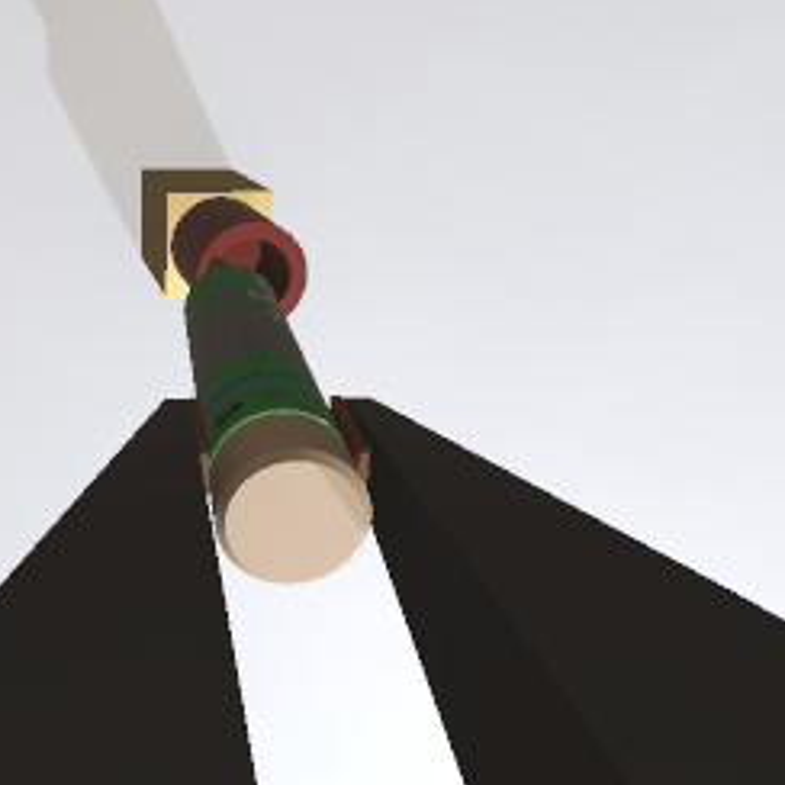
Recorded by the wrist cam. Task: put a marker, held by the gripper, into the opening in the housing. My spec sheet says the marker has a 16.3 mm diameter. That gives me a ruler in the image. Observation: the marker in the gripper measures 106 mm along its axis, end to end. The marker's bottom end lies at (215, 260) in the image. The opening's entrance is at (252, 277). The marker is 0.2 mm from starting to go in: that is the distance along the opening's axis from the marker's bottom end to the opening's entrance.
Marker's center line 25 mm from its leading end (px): (225, 294)
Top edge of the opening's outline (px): (254, 238)
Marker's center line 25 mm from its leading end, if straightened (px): (243, 289)
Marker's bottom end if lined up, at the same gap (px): (252, 277)
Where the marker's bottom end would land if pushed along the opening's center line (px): (215, 260)
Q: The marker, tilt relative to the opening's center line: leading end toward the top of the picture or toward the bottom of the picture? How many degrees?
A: 2 degrees up
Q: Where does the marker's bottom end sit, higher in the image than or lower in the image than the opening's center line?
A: Higher
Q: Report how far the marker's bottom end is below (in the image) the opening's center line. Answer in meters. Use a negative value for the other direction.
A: -0.004
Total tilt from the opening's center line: 8 degrees
